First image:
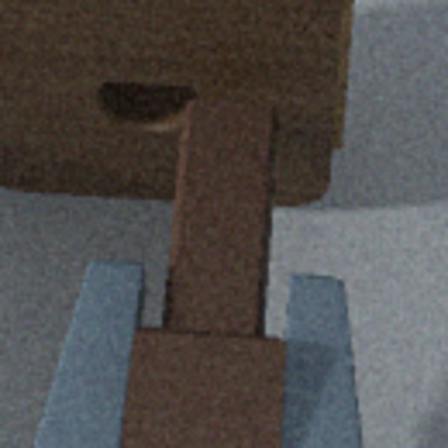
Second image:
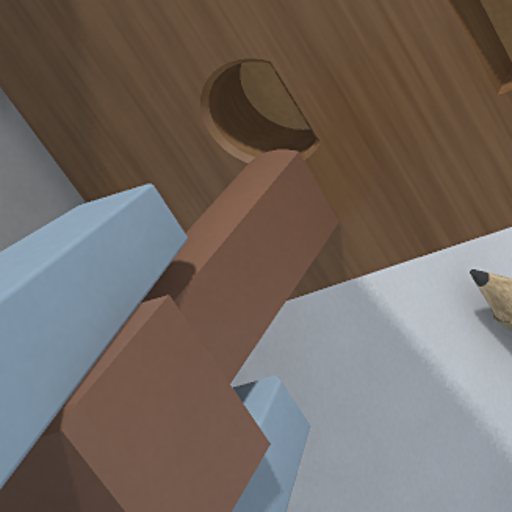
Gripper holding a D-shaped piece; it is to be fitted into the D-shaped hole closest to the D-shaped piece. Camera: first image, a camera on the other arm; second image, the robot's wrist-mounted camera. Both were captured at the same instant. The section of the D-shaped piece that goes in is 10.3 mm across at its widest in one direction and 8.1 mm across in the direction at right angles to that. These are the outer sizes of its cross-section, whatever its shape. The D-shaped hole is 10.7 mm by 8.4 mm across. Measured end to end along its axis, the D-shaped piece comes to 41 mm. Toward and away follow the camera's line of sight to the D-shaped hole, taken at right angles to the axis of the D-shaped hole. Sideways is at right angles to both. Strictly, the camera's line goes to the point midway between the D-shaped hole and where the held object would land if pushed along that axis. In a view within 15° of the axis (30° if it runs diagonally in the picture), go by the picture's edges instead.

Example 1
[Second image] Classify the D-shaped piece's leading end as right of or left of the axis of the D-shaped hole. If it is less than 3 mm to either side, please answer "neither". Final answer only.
Right
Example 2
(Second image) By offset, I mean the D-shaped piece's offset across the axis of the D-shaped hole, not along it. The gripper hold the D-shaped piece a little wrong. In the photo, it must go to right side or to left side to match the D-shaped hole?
Left side
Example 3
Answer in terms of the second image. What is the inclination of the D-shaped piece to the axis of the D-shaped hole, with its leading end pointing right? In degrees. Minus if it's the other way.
0
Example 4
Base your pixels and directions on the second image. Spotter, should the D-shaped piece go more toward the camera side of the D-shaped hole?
Yes
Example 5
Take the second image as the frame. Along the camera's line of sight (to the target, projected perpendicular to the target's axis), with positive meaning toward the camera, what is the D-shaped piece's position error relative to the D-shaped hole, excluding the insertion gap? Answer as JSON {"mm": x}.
{"mm": -6}
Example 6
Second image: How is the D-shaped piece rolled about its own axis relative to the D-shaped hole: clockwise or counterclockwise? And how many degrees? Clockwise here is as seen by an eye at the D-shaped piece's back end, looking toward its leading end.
Clockwise, 2°
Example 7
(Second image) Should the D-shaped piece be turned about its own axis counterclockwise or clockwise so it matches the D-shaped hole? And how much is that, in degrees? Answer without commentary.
Counterclockwise, 2°
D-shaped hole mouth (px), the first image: [149, 102]
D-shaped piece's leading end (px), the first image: [231, 117]
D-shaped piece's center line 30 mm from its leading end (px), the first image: [208, 377]
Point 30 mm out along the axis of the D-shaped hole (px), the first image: [118, 363]
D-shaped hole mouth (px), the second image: [262, 114]
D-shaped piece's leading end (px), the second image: [292, 195]
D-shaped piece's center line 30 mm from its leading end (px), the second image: [127, 407]
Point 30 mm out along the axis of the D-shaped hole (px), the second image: [77, 306]
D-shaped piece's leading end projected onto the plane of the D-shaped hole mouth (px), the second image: [293, 194]
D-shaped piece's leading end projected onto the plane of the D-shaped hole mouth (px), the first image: [231, 116]
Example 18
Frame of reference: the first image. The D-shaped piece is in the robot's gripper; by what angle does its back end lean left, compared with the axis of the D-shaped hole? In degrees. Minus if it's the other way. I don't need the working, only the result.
0
